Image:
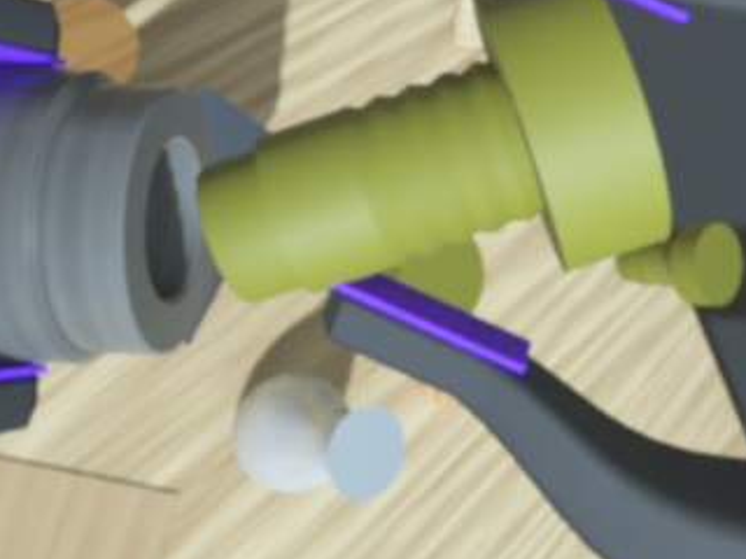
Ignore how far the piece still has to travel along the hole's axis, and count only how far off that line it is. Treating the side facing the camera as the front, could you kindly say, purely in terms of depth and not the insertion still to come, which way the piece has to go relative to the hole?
Toward the back
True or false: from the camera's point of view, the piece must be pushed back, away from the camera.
True
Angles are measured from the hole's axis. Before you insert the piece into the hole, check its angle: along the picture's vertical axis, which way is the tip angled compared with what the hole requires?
Down
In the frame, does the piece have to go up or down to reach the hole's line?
It has to go up in the frame.
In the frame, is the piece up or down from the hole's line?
It's down from the line in the frame.
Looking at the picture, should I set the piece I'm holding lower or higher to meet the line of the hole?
higher
